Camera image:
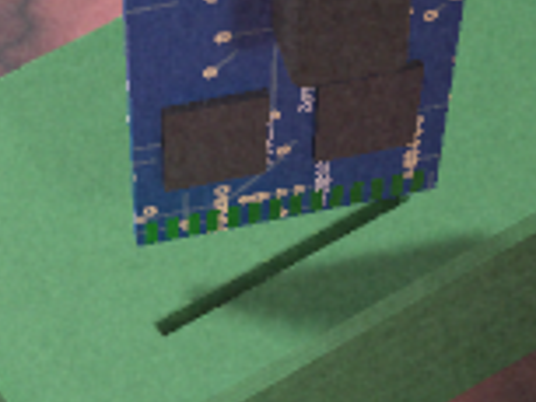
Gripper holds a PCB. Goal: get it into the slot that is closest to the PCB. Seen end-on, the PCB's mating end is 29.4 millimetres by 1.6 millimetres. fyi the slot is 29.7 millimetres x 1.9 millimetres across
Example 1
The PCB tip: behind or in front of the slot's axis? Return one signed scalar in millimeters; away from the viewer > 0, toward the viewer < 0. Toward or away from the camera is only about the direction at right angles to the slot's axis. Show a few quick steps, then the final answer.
Lower end at (285, 212), slot at (284, 258)
Gap along the axis ≈ 7.4 mm
Pushed straight in, it lands at (285, 259)
Its miss has a component of 0.3 px toward the viewer
Scale that way ≈ 8.07 px/mm
Offset = 0.3 / 8.07 = 0.0 mm
=> 0.0
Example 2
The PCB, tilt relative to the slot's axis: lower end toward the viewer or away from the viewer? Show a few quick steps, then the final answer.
Lower end at (285, 212)
20 mm back along its center line: (292, 86)
If it were straight, that would be at (287, 71)
The difference has a component of 14.3 px toward the viewer
At about 8.5 px/mm, that's 14.3 / 8.5 = 1.7 mm
Its top leans asin(1.7 / 20) = 5° that way, so its lower end points away from the viewer
=> away
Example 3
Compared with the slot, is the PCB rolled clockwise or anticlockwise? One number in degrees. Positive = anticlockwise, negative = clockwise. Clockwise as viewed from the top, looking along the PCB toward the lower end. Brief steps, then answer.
Across its lower end, its midline runs from (135, 241) to (433, 183)
Matched to the slot, that would run from (157, 285) to (409, 141)
So it's rolled about 21° clockwise
=> -21
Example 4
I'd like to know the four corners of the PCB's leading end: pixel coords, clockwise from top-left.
(134, 234), (431, 176), (435, 189), (137, 248)
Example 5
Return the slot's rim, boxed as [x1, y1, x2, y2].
[153, 185, 411, 335]
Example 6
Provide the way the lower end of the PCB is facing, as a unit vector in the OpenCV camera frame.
[0.00, 0.48, 0.88]
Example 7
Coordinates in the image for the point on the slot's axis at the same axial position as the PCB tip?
(285, 211)
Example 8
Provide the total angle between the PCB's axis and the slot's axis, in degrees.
5 degrees
